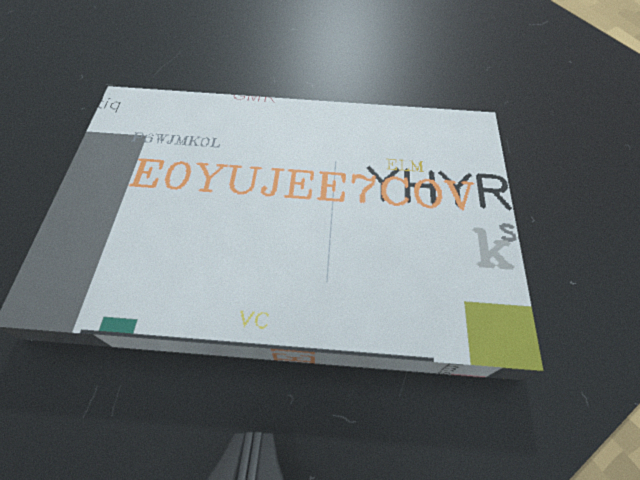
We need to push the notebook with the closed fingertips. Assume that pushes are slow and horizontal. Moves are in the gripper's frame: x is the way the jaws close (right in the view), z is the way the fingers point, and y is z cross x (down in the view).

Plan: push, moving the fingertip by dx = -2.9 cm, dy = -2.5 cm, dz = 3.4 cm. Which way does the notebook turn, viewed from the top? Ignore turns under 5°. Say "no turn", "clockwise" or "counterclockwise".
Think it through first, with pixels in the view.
The push goes from (255, 455) to (165, 287).
In the view, it goes mostly up.
The center of mass is at (286, 212).
The push's line passes left of the center of mass.
Pushing up, left of the center of mass, turns it clockwise.
Answer: clockwise

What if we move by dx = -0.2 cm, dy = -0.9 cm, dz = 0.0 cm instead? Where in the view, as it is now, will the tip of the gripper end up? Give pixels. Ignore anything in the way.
(244, 426)
